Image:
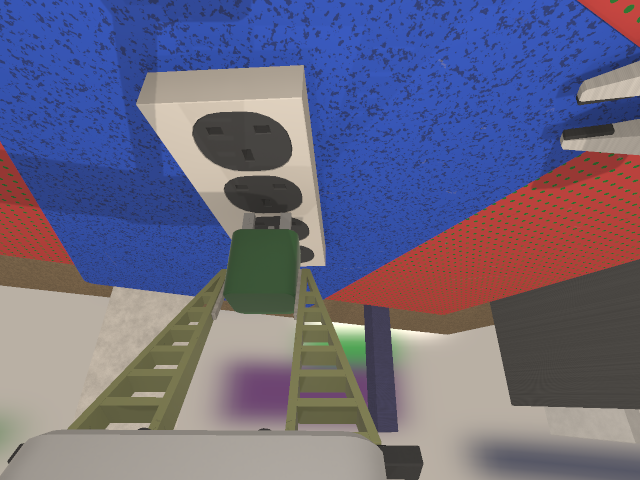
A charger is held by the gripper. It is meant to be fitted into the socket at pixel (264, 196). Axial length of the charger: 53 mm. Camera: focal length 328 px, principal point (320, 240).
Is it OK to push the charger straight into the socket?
Not yet. Swing the charger's back end 5° further from the camera, pivoting on its tip. Turn it 3° anticlockwise, as seen from its back end. Shift the charger 5.5 mm to the left and 14.5 mm nearer to the camera. Then push it straight in.
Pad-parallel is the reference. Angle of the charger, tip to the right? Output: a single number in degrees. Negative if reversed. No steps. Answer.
0
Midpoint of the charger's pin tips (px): (270, 222)
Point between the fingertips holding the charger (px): (265, 271)
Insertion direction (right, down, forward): [0.02, -0.90, 0.43]
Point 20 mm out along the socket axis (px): (260, 225)
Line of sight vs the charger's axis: 57°
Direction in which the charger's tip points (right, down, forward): [0.00, -0.86, 0.50]
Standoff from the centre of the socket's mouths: 9.6 mm
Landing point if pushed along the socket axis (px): (271, 209)
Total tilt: 5°
